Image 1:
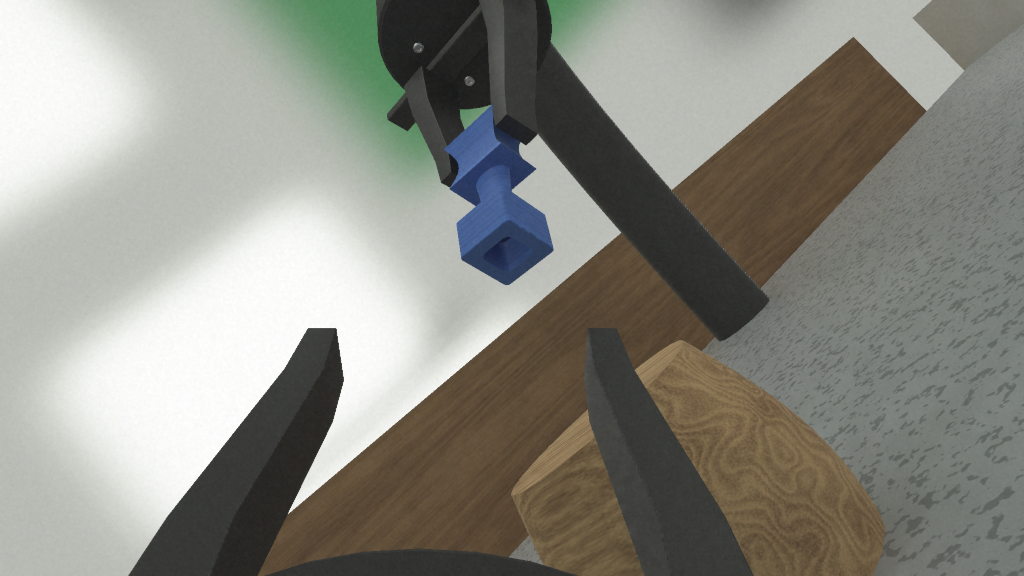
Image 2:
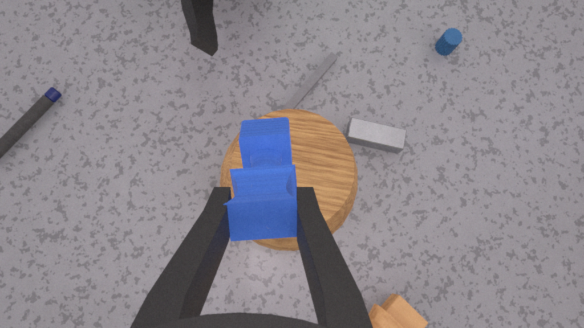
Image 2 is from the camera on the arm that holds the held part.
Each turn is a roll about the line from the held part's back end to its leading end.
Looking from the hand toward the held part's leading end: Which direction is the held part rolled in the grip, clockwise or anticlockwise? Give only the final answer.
Anticlockwise
